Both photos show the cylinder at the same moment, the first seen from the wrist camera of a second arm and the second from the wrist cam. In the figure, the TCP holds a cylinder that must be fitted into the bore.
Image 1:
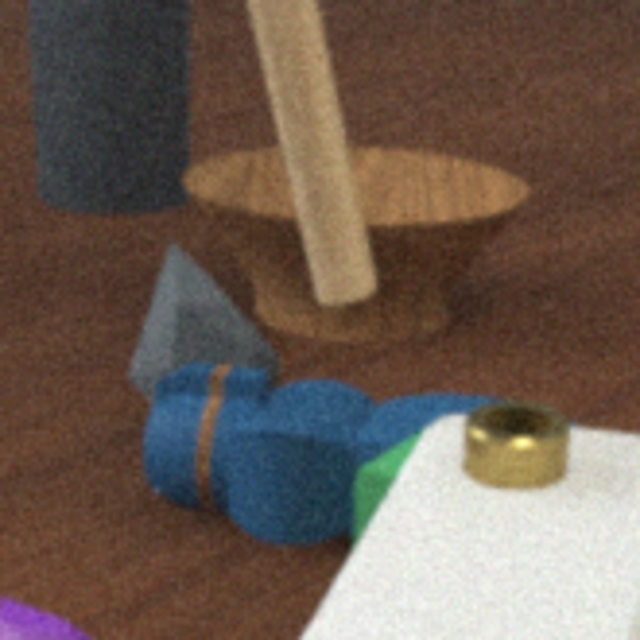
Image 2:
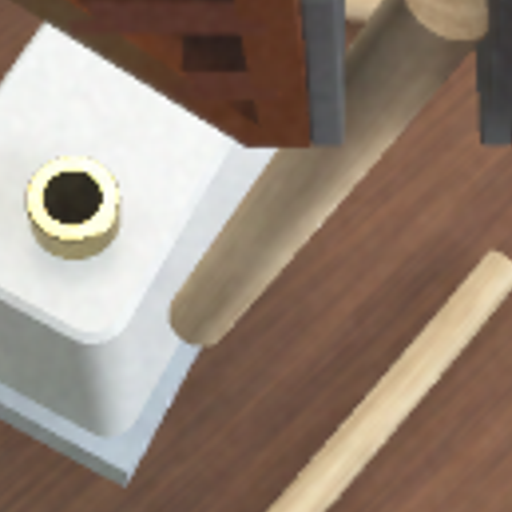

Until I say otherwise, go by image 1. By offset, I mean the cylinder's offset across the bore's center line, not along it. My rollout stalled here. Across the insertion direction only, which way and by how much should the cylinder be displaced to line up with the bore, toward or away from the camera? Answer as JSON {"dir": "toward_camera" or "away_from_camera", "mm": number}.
{"dir": "toward_camera", "mm": 14}
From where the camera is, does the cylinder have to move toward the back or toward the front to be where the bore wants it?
front
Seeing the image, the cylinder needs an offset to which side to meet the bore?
The right
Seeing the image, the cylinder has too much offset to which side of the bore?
The left
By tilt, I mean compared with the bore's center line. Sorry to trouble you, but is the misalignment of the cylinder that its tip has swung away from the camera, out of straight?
Yes
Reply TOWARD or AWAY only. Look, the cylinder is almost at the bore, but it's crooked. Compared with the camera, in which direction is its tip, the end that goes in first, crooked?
AWAY
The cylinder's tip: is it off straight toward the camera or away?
Away, by 2°.
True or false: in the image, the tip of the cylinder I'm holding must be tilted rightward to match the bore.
False
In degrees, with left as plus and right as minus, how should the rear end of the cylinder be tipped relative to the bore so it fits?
-12°
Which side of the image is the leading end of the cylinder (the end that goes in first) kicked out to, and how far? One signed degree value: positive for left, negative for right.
-12°
